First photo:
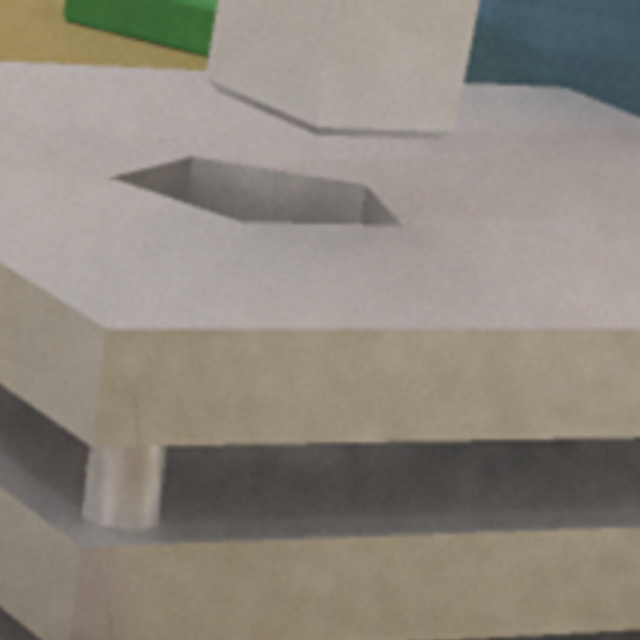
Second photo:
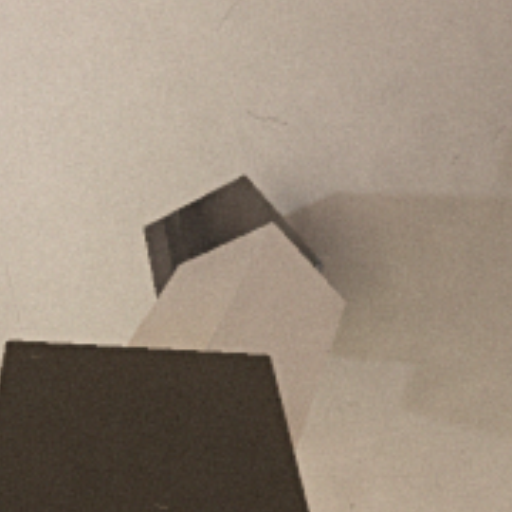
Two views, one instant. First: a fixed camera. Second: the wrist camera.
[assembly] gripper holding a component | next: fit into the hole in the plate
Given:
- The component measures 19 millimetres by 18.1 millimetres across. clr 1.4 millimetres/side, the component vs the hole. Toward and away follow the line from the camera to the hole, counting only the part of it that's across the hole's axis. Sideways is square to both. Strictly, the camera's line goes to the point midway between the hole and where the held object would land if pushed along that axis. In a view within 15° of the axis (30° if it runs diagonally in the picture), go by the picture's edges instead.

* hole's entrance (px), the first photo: (262, 192)
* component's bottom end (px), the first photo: (332, 107)
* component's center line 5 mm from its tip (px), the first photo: (344, 43)
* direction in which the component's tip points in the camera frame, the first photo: [-0.19, 0.90, 0.40]
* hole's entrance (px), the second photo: (227, 276)
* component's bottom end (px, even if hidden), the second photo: (258, 305)
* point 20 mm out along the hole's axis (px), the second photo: (183, 344)
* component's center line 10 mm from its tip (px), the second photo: (237, 348)
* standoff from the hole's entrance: 6.7 mm
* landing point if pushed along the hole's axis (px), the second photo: (269, 284)
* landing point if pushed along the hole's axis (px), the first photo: (320, 193)
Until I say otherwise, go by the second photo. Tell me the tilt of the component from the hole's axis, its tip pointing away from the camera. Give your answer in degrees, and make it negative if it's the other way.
-5
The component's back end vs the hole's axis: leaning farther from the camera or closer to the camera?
farther
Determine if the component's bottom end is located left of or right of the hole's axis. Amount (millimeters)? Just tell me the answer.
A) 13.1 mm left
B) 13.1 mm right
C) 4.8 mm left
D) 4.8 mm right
D
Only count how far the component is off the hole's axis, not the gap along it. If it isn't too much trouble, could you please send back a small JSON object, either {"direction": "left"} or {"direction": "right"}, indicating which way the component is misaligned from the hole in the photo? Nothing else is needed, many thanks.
{"direction": "right"}
